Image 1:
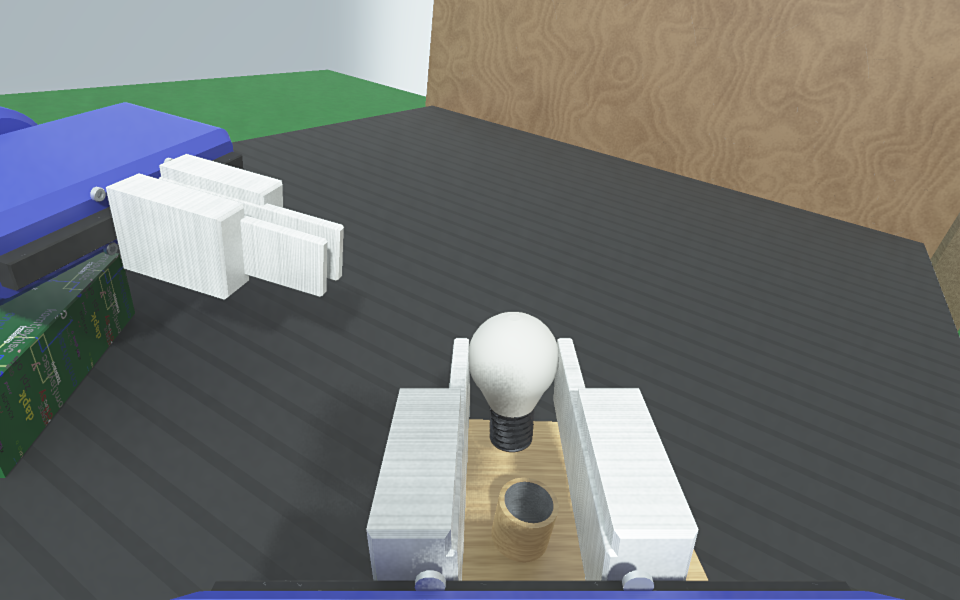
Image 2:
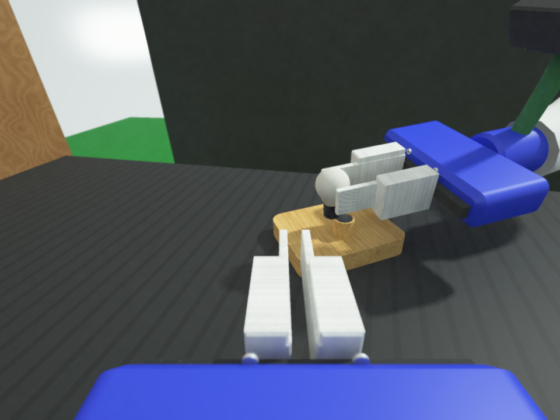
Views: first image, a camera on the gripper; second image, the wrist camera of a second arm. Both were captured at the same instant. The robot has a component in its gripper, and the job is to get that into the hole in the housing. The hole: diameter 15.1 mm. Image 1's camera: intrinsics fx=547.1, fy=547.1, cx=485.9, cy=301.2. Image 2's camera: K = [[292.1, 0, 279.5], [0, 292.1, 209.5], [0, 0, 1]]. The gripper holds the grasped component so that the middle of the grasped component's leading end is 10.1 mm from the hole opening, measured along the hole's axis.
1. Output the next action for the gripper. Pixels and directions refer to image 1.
Tilt the component's upper end 9° to the right and 2° nearer to the camera, pivoting on its lower end. Shift the component 10 mm to the right and 13 mm nearer to the camera. Then guide it straight in.
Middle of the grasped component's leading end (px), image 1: (511, 438)
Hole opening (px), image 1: (528, 501)
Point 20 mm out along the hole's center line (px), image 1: (541, 455)
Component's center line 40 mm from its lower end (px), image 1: (513, 328)
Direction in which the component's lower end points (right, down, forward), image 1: [0.00, 0.89, 0.45]
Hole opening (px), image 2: (344, 218)
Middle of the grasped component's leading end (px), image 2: (331, 214)
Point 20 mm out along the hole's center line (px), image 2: (345, 198)
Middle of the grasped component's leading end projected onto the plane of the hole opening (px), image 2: (330, 224)
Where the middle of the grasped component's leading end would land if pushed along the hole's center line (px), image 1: (506, 460)
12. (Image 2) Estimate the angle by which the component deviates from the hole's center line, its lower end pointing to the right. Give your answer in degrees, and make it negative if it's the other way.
1
